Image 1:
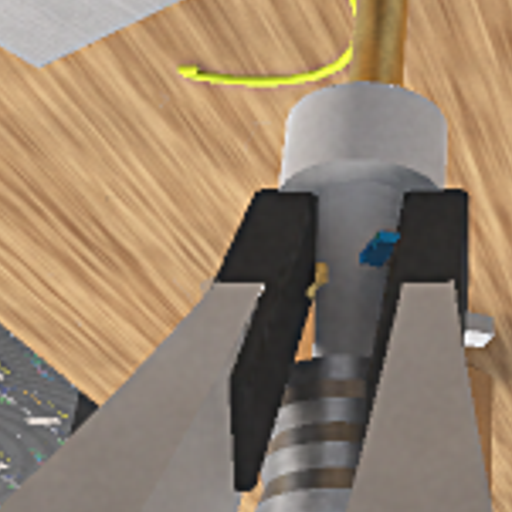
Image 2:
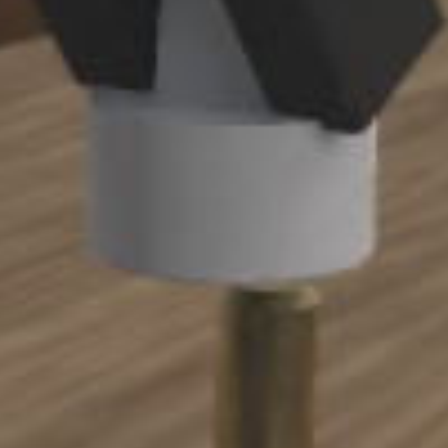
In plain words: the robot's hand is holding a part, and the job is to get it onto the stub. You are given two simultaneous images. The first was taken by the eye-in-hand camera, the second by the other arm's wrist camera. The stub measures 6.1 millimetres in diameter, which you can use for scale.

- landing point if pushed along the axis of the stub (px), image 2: [227, 293]
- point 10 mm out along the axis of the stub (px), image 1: [364, 206]

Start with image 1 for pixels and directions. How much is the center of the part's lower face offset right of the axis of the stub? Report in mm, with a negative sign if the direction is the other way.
-0.4
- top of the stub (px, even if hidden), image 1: [371, 123]
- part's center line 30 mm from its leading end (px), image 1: [345, 413]
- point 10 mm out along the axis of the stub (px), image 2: [275, 118]
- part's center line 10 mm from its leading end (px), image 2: [230, 82]

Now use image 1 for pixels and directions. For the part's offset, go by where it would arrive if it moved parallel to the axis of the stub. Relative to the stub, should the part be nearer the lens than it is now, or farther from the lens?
Farther

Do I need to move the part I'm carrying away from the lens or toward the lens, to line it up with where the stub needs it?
I need to move it away from the lens.
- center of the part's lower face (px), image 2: [228, 249]
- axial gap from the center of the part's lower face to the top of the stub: 2.7 mm
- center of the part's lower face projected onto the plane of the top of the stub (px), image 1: [369, 103]
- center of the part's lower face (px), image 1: [367, 125]
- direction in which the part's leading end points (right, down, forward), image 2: [0.02, 0.97, 0.25]
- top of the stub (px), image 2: [269, 282]

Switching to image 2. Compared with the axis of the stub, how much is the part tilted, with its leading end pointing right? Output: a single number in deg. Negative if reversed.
1
